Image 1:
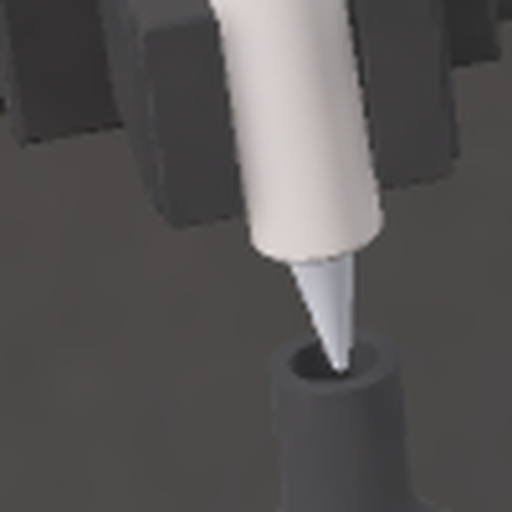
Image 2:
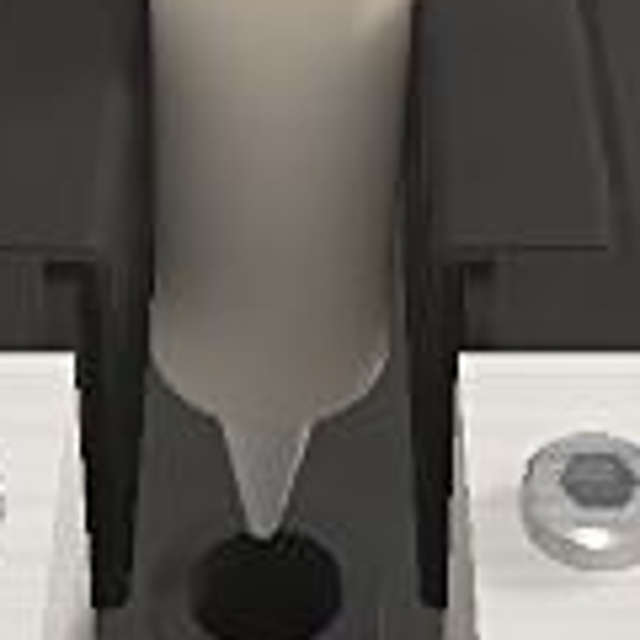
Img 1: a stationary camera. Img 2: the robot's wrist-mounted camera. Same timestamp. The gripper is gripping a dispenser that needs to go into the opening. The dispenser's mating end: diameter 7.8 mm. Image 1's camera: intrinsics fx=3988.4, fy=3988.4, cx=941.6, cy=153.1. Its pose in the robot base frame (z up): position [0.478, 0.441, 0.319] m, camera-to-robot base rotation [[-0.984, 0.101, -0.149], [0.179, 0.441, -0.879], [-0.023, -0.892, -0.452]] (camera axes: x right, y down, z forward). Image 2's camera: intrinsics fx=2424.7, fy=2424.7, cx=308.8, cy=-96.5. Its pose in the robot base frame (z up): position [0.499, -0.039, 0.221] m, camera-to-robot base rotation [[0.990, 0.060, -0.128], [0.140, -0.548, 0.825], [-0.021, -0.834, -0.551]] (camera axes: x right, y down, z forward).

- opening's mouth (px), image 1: [334, 360]
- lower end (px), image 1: [341, 366]
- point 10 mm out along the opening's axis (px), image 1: [325, 279]
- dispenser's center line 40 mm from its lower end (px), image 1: [281, 27]
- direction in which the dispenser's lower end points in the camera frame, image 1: [0.09, 0.90, 0.44]
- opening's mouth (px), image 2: [265, 588]
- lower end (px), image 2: [262, 528]
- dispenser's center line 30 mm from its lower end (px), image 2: [276, 162]
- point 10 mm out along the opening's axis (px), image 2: [260, 472]
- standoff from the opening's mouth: 1 mm
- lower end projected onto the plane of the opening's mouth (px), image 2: [263, 541]
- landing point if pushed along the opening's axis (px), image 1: [342, 376]
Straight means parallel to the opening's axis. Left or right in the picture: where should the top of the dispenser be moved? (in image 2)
Left
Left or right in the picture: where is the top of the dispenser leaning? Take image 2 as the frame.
Right
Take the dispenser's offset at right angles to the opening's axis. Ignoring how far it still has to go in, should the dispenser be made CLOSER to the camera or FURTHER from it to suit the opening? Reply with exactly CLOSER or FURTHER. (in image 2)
CLOSER
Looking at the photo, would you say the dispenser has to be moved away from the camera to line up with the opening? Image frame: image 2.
No
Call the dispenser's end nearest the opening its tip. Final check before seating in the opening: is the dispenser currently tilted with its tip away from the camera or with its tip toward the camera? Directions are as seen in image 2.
It is tilted with its tip 2.1° away from the camera.
